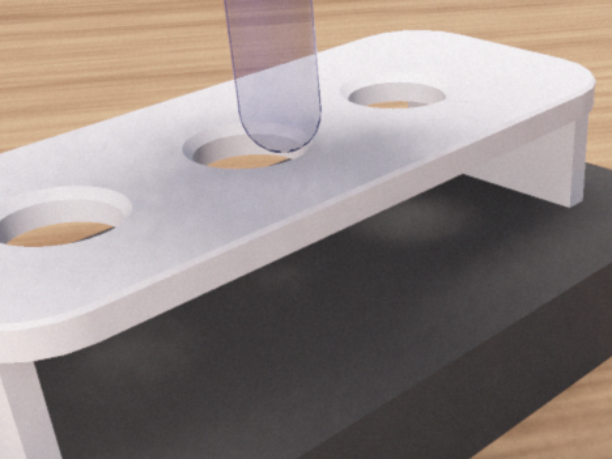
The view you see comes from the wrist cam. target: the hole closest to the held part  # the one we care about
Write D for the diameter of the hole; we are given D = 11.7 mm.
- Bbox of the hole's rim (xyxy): [191, 125, 303, 165]
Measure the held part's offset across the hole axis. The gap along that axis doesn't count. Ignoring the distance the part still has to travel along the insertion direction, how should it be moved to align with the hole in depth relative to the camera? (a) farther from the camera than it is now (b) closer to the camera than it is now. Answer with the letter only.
a
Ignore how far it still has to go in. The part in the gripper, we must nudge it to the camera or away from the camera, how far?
Away from the camera, 2.7 mm.
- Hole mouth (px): (247, 144)
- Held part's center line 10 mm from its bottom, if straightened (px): (273, 49)
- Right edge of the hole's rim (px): (303, 140)
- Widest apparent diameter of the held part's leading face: 37 px
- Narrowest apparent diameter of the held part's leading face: 13 px
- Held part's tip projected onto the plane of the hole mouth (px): (284, 151)
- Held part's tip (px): (284, 150)
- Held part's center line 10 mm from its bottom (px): (273, 49)
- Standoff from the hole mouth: 0.2 mm
